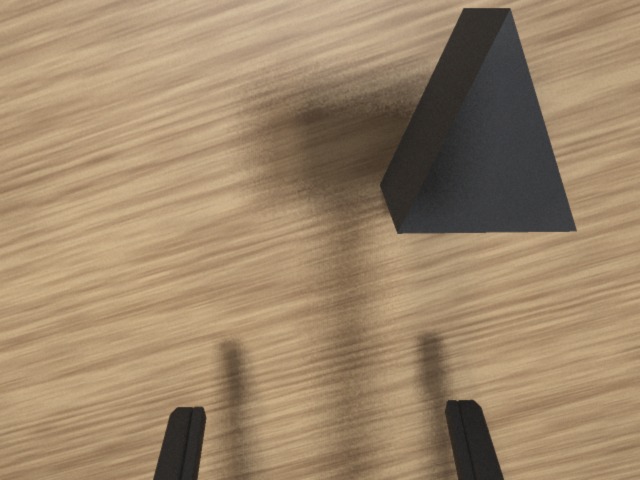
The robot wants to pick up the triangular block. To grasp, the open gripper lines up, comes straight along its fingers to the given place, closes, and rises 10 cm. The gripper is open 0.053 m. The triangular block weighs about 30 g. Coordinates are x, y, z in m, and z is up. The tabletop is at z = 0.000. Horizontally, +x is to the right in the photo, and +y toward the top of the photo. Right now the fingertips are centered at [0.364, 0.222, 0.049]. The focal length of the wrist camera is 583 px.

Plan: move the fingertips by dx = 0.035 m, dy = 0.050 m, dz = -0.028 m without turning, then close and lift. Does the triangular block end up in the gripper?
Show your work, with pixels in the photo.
Open fingertips: [361, 158] and [588, 152]
Their height above the table: 0.022 m
Way in: clear.
The fingers overlap it by 0.018 m from their tips.
Width at the pads: 0.033 m
Once gripped, the pads press on it about 25° from head-on.
Weight: about 30 g
Center of mass: [471, 145]
The pads can hold that.
Answer: Yes.

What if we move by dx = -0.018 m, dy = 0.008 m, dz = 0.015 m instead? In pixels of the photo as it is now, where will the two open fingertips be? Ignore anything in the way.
[93, 427] and [371, 420]
